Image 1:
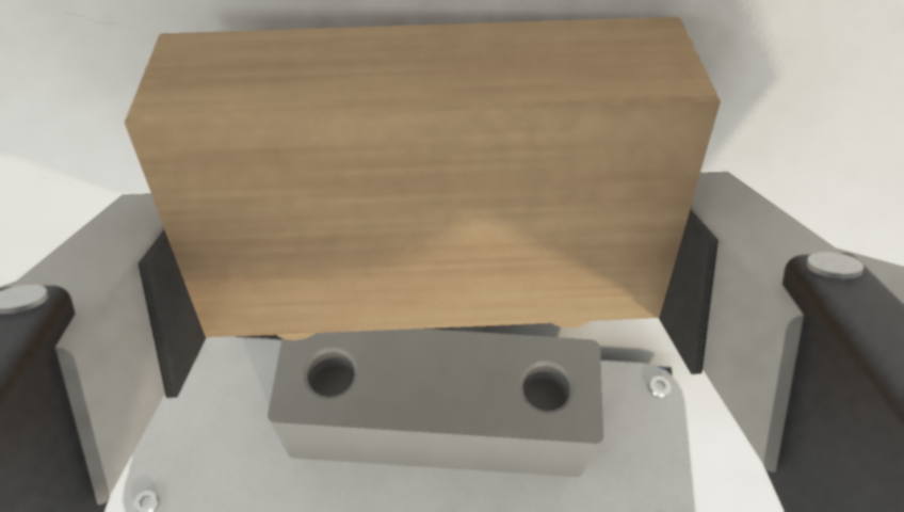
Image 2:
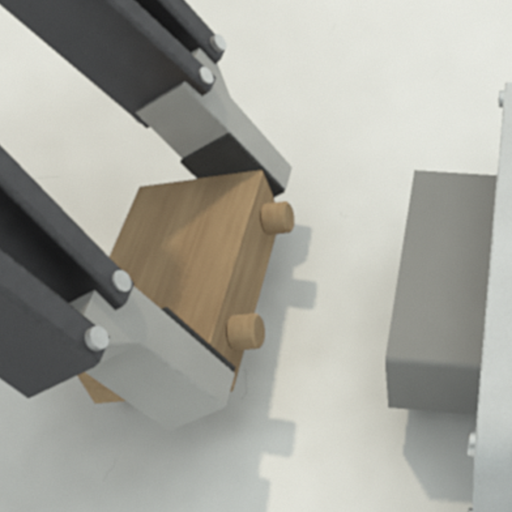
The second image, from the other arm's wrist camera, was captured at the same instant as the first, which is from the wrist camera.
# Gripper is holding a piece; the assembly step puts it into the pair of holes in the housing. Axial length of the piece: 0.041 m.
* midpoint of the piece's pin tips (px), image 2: (275, 270)
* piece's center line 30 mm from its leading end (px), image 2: (160, 283)
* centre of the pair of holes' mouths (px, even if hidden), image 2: (402, 282)
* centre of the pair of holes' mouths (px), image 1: (438, 379)
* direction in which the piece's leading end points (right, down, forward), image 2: [0.97, -0.13, -0.21]
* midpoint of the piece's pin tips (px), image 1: (433, 314)

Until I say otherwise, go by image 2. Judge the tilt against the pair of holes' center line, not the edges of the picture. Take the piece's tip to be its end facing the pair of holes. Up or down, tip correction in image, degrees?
Down 10°

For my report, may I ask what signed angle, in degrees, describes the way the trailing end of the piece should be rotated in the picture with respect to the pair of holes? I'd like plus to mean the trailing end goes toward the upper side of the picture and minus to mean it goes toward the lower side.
+10°
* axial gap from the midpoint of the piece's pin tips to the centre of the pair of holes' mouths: 30.3 mm
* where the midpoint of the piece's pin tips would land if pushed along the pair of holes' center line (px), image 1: (433, 391)
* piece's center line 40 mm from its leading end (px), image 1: (423, 74)
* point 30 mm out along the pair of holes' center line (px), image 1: (439, 301)

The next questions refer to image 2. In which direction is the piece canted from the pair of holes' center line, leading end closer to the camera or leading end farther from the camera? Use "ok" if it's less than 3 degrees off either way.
closer

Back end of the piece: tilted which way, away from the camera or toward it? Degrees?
Away from the camera, 9°

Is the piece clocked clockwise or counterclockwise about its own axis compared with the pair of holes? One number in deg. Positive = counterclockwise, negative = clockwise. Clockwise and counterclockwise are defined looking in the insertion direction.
6

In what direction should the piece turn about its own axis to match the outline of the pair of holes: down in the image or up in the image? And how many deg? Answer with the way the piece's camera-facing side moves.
down, 6 degrees
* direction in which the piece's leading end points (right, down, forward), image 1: [0.01, 0.69, 0.72]

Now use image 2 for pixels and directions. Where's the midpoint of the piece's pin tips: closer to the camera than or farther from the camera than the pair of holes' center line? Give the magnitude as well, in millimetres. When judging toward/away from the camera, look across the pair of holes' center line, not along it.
closer, 2.2 mm

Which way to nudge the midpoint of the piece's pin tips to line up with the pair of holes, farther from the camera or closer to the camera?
farther
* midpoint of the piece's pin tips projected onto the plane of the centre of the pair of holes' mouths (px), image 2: (401, 279)

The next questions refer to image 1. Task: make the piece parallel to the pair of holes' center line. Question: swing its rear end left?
no

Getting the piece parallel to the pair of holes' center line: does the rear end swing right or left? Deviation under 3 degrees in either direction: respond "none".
none
